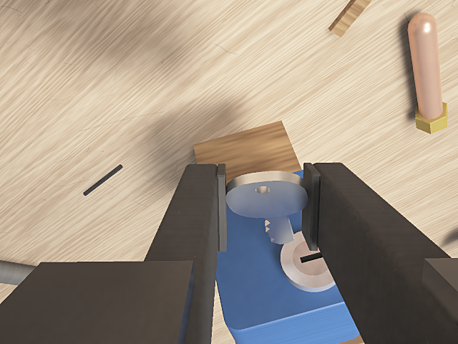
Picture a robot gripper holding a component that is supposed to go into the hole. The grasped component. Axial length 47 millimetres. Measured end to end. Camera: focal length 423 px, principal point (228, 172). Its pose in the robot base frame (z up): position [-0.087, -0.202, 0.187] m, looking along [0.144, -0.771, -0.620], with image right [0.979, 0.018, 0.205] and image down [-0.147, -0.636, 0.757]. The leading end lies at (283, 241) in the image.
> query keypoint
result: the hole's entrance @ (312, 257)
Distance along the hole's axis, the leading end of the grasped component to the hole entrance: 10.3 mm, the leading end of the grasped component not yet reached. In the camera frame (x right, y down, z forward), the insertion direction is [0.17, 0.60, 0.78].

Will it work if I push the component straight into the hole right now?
Not yet. Tilt the component's rear end 4 degrees right and 7 degrees to the far side, pivoting on its leading end. Turn it 13 degrees counterclockwise, as seen from its rear end. Move the component 9.8 mm right and 1.8 mm to the near side. Then push it straight in.
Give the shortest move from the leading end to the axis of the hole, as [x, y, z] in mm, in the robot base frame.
[9.0, 1.7, 4.0]
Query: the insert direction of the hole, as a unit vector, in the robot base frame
[0.19, -0.98, 0.00]
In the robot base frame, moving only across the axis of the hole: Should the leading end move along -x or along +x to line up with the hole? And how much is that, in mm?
9.0 mm +x
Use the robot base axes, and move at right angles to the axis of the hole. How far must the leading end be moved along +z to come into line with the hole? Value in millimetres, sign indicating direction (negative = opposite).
4.0
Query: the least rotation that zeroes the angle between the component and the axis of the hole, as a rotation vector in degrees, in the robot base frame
[-6, -1, -5]
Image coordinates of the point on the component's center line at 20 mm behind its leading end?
(274, 218)
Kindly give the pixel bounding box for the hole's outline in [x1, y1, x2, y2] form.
[299, 251, 324, 263]
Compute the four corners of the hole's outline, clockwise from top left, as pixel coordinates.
(299, 257), (322, 251), (324, 256), (301, 263)
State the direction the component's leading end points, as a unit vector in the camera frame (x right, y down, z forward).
[0.23, 0.49, 0.84]
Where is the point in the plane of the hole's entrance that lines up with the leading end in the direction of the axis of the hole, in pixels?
(284, 254)
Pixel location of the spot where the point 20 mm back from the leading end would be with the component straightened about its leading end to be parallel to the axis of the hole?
(278, 211)
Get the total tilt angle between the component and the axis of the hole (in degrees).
8
